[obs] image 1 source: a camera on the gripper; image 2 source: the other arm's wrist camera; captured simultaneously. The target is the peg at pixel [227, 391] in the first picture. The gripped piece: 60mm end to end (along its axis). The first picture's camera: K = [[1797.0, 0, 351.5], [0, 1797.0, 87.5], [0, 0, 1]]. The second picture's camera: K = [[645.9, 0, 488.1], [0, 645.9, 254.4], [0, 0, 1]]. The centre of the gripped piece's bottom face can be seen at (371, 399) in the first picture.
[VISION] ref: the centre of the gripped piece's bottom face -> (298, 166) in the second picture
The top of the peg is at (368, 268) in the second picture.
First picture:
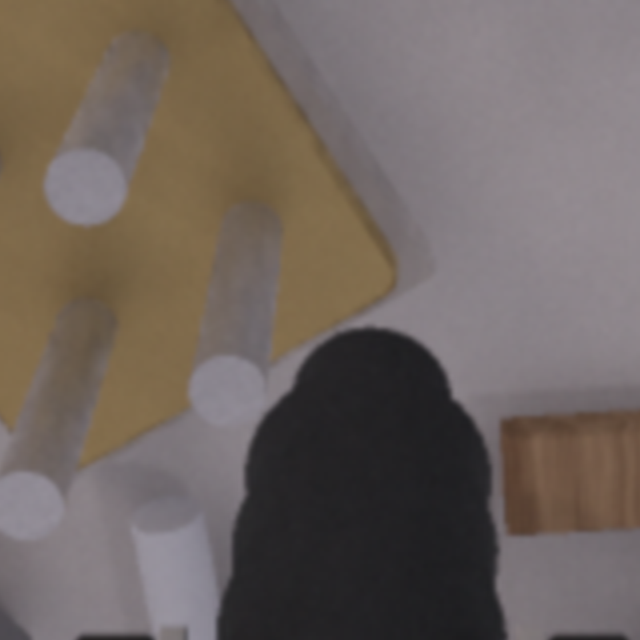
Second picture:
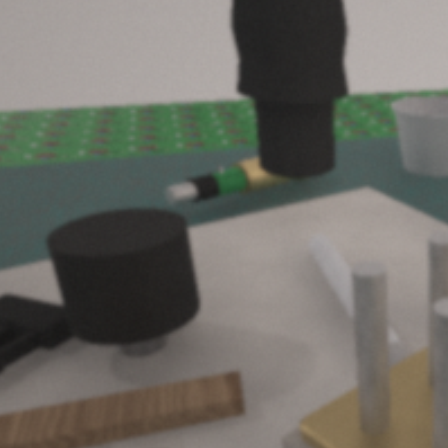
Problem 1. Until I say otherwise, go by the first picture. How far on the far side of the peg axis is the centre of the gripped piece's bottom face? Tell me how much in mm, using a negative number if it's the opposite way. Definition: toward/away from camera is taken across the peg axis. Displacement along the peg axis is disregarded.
-14.3
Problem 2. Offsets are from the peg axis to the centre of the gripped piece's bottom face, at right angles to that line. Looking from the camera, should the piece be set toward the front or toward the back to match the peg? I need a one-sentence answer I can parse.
It should be set toward the back.
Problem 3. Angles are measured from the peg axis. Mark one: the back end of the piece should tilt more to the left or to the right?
right
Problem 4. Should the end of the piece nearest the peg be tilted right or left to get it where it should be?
left
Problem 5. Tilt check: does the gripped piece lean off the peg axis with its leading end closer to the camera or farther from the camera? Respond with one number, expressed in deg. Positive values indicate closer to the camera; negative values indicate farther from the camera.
-0.6
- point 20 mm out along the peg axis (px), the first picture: (212, 493)
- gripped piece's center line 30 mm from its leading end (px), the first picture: (362, 602)
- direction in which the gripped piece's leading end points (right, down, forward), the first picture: [0.03, -0.28, 0.96]
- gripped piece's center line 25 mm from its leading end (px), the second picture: (290, 19)
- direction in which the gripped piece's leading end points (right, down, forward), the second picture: [-0.07, 0.90, 0.42]
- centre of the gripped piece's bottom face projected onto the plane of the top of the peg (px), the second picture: (310, 304)
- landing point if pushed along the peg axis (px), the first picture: (368, 266)
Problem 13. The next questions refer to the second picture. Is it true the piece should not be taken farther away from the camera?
No
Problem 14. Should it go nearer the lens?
No
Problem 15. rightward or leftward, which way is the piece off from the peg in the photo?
leftward
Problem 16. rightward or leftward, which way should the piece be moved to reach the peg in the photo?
rightward
